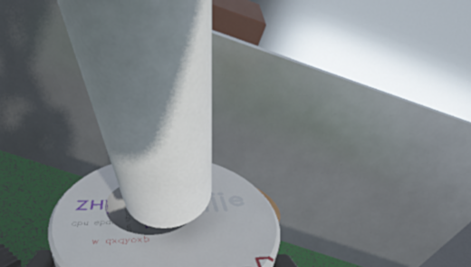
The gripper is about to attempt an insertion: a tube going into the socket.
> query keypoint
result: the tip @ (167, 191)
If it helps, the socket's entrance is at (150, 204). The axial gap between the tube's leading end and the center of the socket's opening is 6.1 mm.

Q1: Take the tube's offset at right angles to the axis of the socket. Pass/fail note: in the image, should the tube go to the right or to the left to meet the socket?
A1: To the left
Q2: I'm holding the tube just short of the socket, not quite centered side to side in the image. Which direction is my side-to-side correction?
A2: Leftward.
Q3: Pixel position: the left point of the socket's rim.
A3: (105, 203)
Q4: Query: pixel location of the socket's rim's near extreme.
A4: (149, 235)
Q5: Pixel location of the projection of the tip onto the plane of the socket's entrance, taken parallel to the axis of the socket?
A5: (166, 209)
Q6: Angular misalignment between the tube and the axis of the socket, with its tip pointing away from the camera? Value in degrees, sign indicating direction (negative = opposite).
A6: +13.6
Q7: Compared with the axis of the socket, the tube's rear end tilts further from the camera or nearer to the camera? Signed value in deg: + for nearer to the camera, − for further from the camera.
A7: +13.6
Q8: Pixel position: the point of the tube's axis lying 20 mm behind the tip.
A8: (157, 132)
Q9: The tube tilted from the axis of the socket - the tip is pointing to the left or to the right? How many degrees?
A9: 7.2 degrees right
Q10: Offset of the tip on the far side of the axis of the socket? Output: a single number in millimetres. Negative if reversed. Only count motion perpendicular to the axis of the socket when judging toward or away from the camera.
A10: -2.4
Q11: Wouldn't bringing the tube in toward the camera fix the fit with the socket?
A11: No
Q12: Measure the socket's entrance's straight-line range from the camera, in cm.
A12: 9.6 cm
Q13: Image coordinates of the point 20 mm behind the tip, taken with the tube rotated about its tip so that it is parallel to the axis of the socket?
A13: (168, 120)
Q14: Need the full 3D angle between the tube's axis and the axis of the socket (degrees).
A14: 15.4
